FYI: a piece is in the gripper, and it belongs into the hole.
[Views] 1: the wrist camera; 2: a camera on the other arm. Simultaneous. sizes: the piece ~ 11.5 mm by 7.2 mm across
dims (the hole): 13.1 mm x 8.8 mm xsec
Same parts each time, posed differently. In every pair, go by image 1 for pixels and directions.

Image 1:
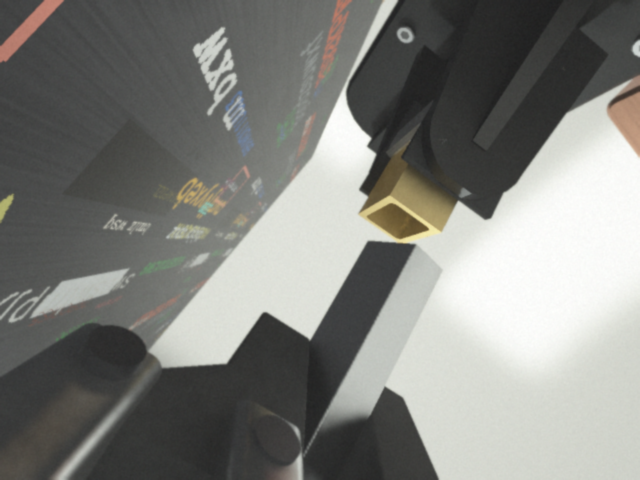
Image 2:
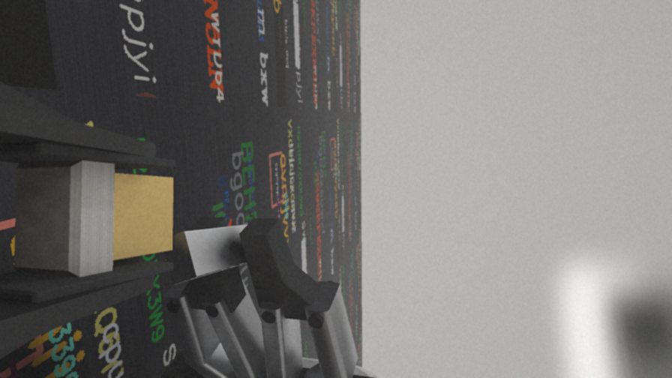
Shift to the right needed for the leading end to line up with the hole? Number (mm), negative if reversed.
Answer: -3.8
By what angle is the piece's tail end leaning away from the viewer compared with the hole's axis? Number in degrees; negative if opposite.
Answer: 0
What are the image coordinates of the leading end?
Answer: (403, 254)
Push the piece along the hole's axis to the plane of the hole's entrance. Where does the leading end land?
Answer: (427, 211)
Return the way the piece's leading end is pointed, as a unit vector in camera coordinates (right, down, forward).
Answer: [0.51, -0.82, 0.26]

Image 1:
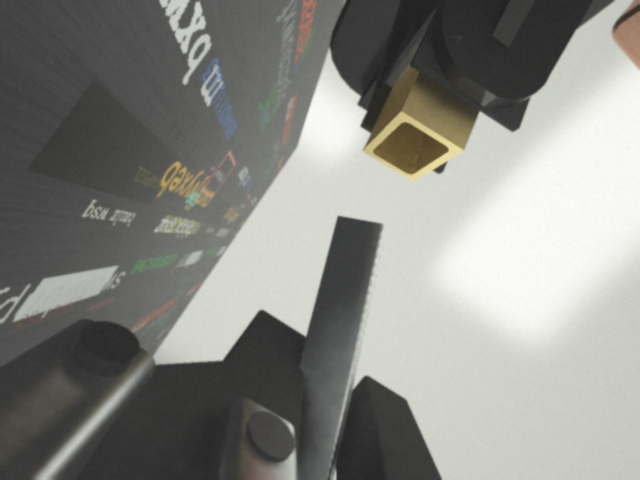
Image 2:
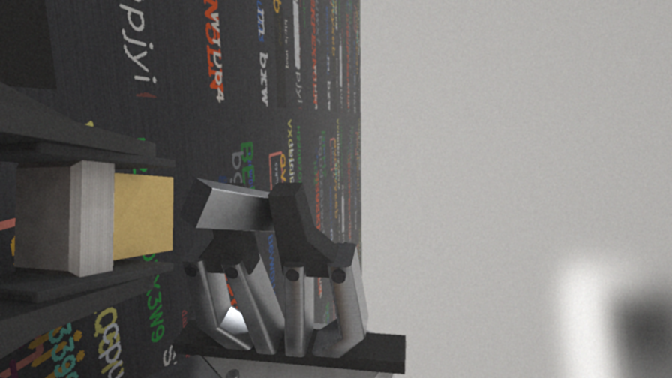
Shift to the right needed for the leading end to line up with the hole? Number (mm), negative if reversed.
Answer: 1.4
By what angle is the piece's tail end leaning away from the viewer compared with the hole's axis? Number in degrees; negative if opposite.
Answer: -3
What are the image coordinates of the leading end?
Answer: (361, 233)
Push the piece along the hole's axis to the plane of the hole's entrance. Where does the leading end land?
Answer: (397, 153)
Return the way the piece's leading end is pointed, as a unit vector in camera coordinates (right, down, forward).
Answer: [0.25, -0.91, 0.32]

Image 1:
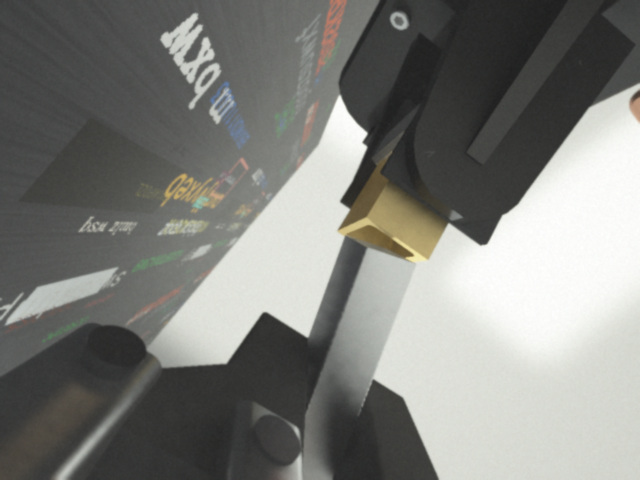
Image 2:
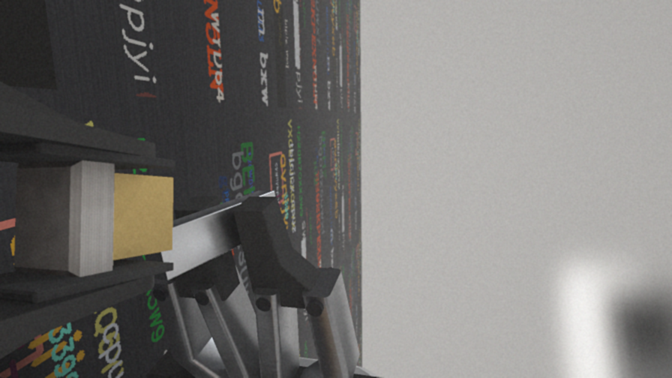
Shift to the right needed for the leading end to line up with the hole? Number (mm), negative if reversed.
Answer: -0.3
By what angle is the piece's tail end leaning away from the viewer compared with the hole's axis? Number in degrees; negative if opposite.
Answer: 19
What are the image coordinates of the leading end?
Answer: (377, 248)
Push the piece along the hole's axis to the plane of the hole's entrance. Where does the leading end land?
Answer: (390, 227)
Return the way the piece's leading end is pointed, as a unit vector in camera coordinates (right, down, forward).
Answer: [0.33, -0.94, -0.08]

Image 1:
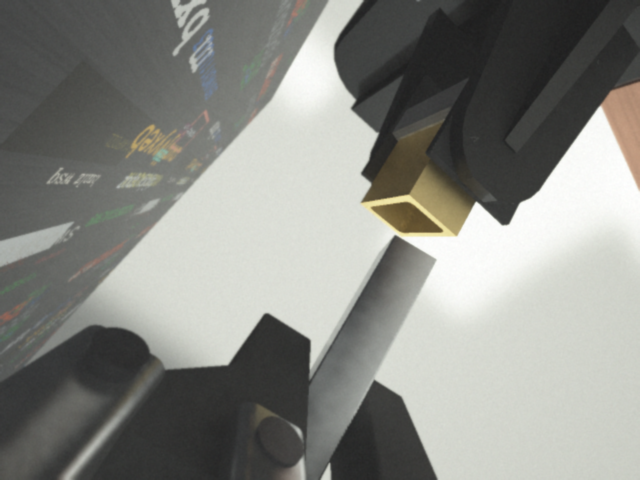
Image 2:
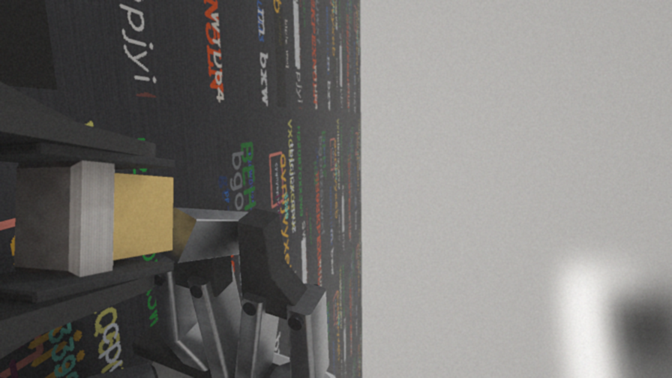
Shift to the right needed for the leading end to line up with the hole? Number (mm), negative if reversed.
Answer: -3.2
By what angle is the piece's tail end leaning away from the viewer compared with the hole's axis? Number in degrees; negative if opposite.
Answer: -4
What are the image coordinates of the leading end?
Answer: (405, 256)
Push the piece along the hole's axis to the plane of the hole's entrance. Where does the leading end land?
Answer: (426, 219)
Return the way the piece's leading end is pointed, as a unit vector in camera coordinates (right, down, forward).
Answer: [0.52, -0.81, 0.27]

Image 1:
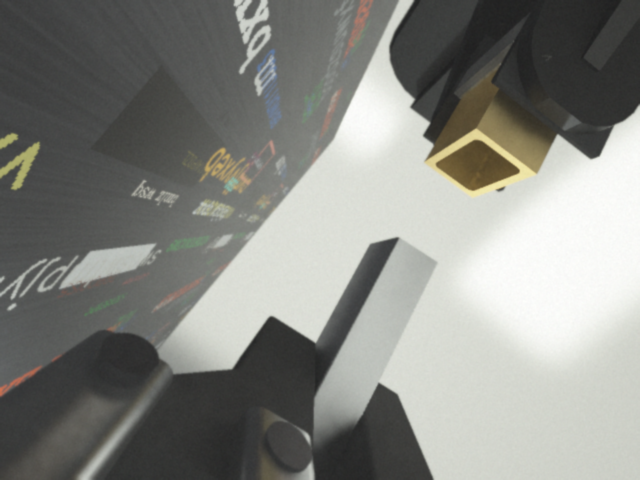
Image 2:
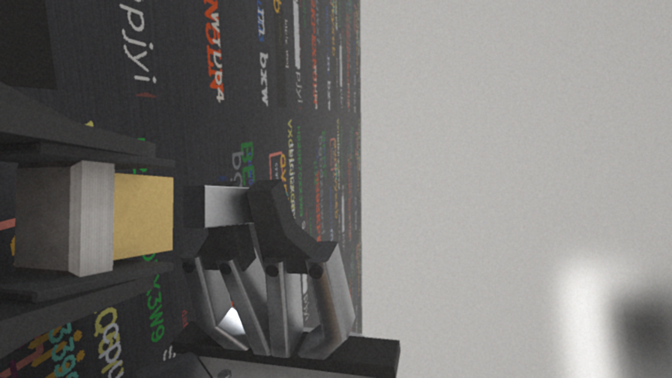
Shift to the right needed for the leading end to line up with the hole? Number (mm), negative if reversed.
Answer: 3.4
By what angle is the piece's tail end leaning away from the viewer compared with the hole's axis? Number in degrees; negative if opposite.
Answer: 1
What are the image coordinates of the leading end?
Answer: (401, 252)
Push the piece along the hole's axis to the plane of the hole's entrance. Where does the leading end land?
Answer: (455, 158)
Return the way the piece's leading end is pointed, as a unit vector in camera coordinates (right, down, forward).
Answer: [0.49, -0.85, 0.20]

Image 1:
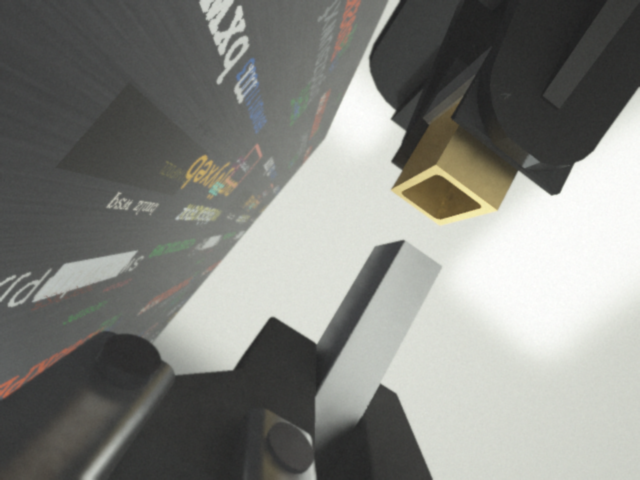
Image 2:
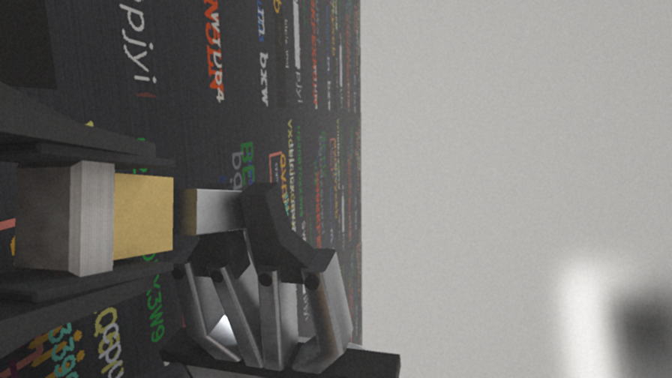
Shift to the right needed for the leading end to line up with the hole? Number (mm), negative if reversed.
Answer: 0.0
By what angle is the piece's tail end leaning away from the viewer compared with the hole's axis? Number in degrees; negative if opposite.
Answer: 0
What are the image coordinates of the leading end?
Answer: (406, 255)
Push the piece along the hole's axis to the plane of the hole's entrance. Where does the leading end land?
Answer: (438, 199)
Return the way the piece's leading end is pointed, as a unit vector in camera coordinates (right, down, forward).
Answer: [0.52, -0.83, 0.21]
